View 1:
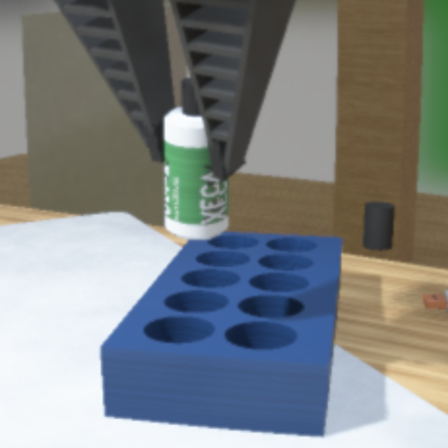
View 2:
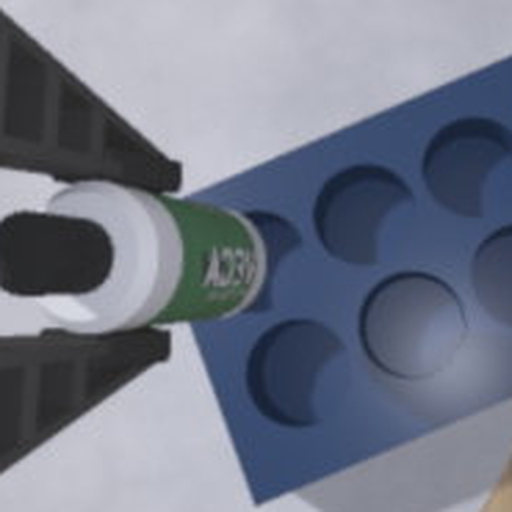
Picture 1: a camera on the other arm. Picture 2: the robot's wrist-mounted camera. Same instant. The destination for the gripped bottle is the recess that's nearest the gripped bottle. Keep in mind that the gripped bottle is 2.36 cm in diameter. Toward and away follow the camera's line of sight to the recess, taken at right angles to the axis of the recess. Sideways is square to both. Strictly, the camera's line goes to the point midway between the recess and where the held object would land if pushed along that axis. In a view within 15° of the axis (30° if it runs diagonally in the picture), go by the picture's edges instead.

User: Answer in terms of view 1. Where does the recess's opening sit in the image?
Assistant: (179, 329)
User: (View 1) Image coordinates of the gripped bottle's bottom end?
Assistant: (196, 228)
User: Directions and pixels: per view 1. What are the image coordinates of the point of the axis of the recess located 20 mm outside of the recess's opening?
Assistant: (178, 281)
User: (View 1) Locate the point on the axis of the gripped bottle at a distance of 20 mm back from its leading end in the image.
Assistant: (197, 179)
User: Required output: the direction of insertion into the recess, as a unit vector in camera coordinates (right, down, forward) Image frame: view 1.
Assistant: [0.01, 0.95, 0.31]
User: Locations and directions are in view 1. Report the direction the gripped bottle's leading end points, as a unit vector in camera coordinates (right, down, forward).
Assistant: [-0.01, 0.88, 0.47]
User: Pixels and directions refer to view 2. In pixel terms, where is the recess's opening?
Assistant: (255, 261)
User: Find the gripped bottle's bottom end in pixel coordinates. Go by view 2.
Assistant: (218, 263)
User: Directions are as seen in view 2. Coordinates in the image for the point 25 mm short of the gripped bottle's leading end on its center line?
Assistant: (154, 260)
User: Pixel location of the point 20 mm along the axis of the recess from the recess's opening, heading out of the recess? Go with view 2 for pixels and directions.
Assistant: (232, 249)
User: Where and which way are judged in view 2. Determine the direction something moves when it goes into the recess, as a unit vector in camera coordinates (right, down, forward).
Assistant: [0.09, 0.17, 0.98]
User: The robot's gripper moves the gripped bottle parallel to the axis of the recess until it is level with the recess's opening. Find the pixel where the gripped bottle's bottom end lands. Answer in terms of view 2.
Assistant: (268, 283)
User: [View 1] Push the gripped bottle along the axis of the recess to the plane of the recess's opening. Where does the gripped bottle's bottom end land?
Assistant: (197, 329)
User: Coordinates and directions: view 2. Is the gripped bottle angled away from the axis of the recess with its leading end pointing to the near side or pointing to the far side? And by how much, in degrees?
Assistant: Near side, 4.2°
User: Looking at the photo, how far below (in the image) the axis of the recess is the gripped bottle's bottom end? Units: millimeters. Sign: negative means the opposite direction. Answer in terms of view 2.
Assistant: 4
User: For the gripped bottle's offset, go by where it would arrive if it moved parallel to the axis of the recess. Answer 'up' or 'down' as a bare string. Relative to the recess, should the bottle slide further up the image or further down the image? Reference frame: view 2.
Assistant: up
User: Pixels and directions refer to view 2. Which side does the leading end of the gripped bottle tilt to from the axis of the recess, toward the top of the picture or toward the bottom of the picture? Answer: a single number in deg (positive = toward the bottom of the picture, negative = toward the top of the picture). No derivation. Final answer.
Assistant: -9.0
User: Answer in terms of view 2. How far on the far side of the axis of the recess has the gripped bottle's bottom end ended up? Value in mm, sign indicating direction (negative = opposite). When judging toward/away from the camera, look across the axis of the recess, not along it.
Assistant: -6
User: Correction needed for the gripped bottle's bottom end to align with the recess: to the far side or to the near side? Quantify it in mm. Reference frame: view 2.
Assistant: Far side, 6 mm
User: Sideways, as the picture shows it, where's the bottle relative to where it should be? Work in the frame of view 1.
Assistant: Too far right
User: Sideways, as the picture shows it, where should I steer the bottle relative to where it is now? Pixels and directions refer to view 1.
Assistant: Further left
